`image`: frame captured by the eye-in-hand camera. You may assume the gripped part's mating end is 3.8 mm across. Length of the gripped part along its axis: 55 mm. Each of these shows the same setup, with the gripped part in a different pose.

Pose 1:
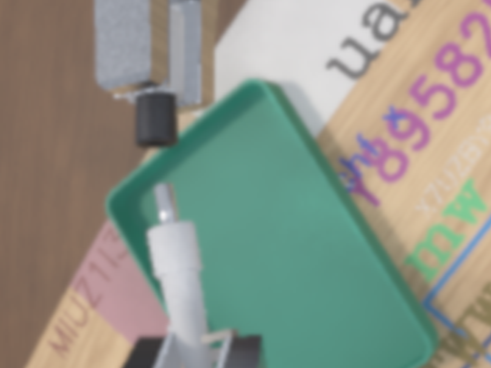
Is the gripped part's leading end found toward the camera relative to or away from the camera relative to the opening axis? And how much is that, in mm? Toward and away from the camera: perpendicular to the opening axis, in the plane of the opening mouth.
away, 3.8 mm
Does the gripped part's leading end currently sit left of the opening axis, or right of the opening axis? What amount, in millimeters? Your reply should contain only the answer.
right, 1.0 mm
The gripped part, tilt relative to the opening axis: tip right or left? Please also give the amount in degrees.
left, 7°
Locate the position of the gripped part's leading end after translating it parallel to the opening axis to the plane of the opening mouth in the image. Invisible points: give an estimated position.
(162, 149)

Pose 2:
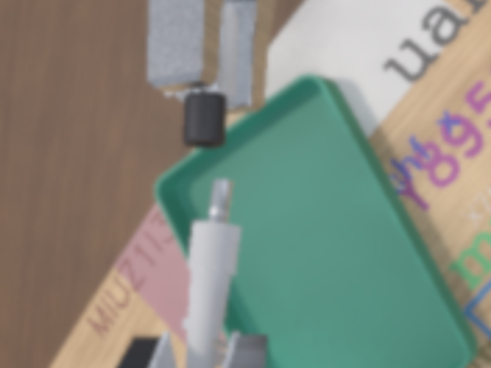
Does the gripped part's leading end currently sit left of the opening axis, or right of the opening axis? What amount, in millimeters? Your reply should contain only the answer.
right, 4.1 mm
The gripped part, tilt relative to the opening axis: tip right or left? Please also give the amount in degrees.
right, 7°
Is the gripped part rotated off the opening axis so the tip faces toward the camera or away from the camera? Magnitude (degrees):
toward, 3°
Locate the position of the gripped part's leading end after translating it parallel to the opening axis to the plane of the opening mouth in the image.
(224, 145)
